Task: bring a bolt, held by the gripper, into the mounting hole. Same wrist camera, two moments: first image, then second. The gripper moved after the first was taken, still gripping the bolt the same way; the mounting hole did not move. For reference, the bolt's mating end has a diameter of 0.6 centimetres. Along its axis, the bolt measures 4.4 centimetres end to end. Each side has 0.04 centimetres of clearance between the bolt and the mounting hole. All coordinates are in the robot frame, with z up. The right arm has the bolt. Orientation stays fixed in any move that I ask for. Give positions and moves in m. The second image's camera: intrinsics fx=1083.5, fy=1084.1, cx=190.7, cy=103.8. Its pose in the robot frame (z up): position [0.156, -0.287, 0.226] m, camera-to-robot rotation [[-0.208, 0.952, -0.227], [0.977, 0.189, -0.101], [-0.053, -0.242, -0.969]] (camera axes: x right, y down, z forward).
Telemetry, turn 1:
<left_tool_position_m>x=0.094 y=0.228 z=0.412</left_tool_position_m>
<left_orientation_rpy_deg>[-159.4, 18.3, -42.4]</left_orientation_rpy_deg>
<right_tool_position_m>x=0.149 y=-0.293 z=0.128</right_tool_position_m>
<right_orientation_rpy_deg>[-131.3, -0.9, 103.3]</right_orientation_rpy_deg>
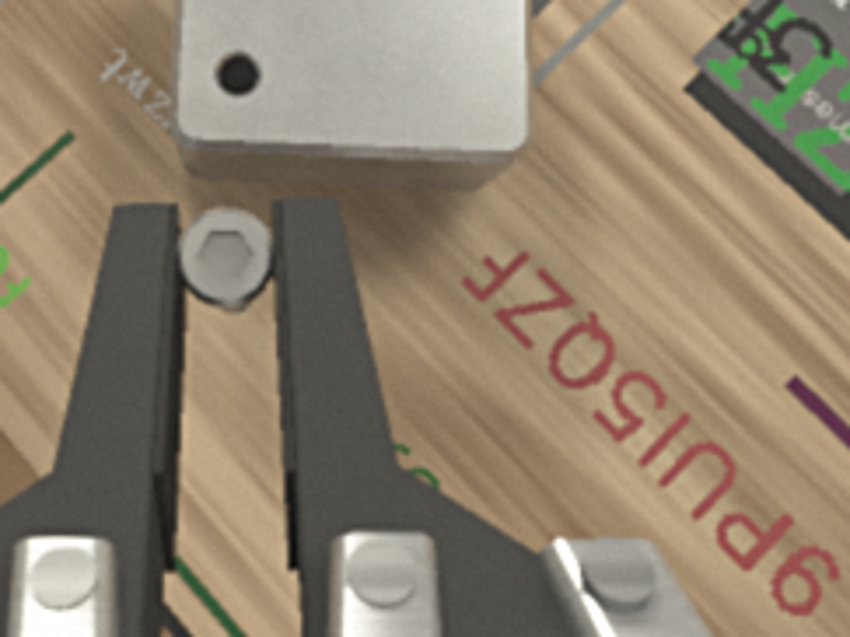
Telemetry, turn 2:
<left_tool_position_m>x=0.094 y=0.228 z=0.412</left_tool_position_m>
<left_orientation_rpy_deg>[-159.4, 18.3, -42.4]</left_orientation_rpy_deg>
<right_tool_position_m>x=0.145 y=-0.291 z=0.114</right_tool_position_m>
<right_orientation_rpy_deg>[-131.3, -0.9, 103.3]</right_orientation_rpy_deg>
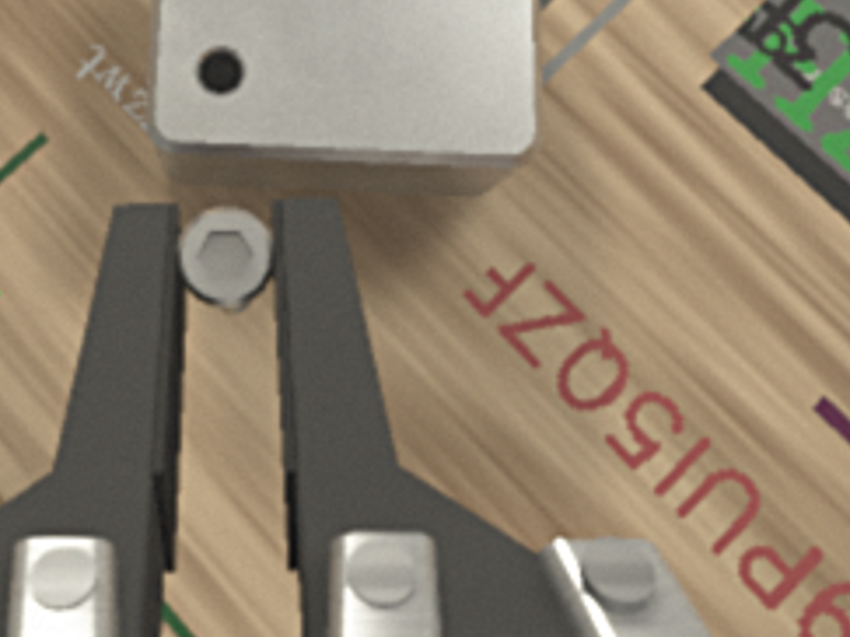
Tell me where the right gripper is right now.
x=0.145 y=-0.291 z=0.114
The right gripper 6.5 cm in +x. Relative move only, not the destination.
x=0.065 y=0.000 z=0.000
